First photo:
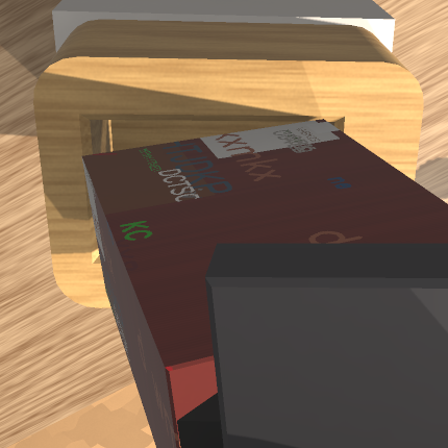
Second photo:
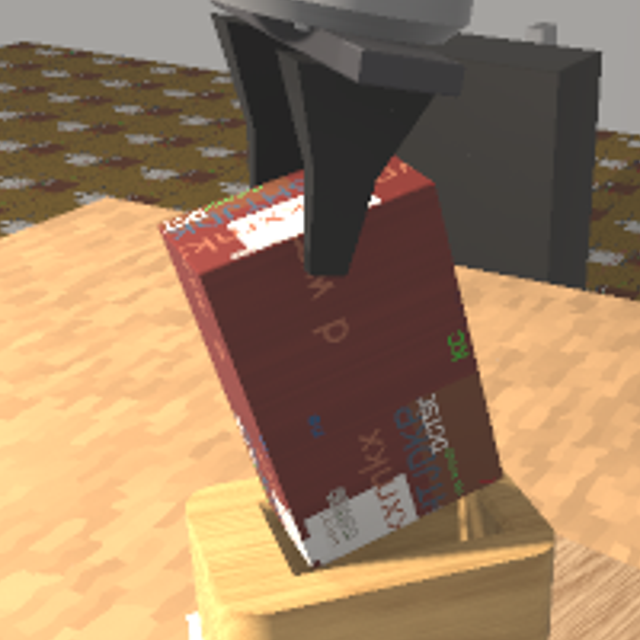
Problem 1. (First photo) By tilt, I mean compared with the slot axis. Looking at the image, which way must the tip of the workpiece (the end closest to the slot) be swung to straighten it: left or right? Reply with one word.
right
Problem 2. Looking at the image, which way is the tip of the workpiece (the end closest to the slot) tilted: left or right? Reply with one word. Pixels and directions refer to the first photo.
left
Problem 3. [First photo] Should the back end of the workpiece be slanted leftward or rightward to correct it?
It should be slanted leftward.
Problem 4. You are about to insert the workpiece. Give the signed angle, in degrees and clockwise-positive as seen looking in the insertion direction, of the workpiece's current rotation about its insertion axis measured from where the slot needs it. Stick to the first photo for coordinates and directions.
-5°
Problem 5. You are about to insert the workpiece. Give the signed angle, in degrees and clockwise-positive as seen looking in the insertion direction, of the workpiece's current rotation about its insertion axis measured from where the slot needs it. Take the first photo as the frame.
-5°
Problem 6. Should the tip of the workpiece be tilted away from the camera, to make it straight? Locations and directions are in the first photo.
No
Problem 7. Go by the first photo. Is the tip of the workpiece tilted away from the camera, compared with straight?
Yes
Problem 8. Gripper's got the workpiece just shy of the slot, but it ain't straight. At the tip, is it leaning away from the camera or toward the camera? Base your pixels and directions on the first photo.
Away
